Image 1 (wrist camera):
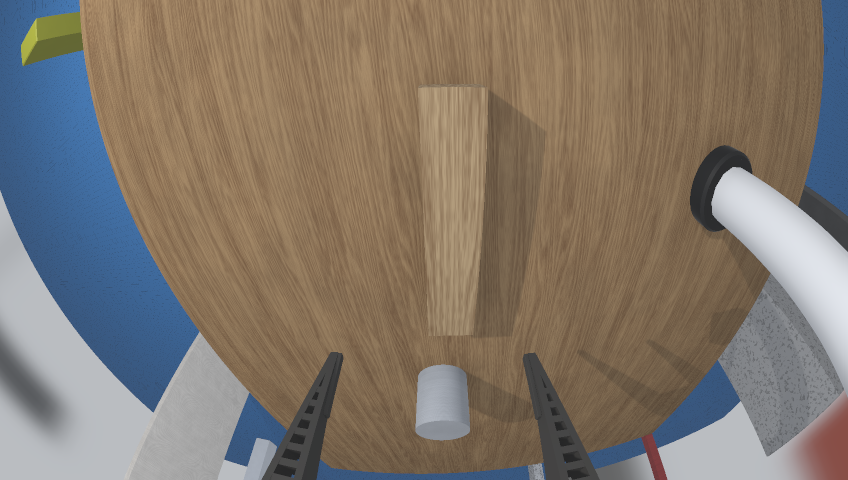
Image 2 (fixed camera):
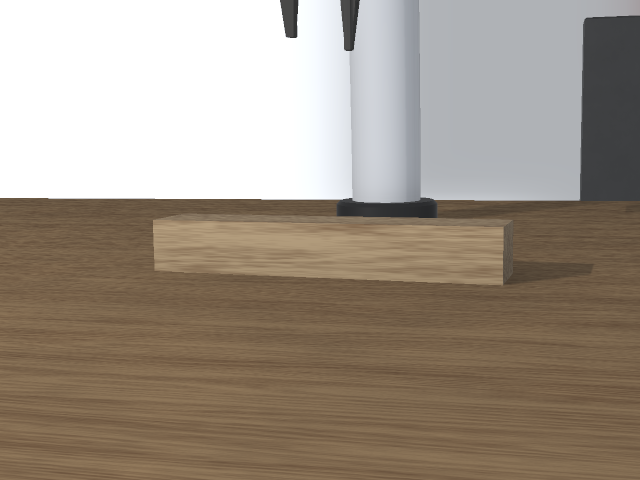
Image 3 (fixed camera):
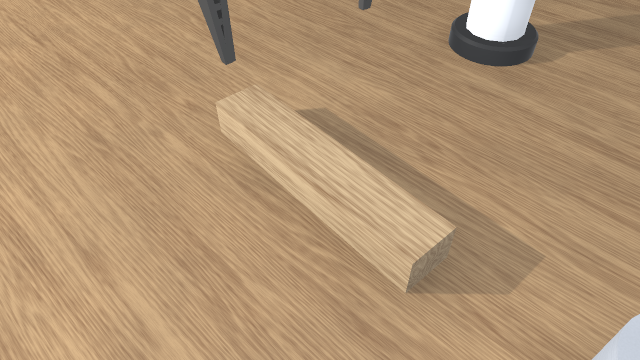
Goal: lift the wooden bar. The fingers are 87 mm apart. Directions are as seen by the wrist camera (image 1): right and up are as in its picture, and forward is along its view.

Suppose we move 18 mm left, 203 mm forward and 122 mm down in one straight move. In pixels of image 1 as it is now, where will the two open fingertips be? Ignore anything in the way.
(376, 386) and (448, 388)

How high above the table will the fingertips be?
25 mm

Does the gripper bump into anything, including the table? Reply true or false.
true
